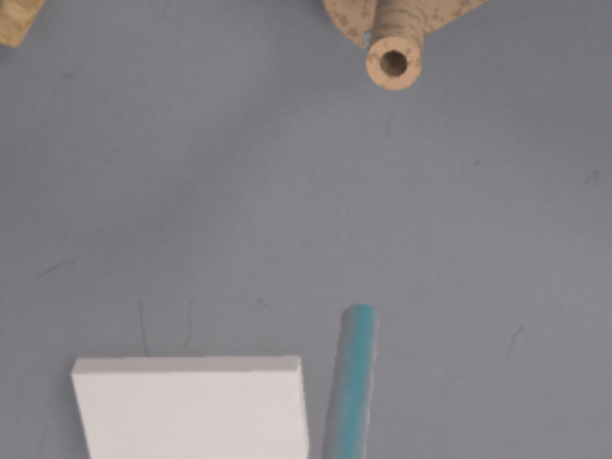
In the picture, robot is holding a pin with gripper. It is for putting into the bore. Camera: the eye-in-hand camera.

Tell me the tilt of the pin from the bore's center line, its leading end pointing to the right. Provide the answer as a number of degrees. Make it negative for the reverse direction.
0
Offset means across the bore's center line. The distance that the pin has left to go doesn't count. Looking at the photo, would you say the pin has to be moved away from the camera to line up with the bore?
Yes
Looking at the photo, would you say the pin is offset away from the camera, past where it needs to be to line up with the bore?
No
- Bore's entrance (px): (393, 63)
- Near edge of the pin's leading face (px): (362, 303)
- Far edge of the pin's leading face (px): (358, 335)
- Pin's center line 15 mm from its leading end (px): (350, 393)
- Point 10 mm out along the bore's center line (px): (390, 85)
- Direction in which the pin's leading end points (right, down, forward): [0.02, -0.57, 0.82]
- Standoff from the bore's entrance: 87.1 mm
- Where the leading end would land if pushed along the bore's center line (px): (394, 52)
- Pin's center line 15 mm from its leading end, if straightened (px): (350, 393)
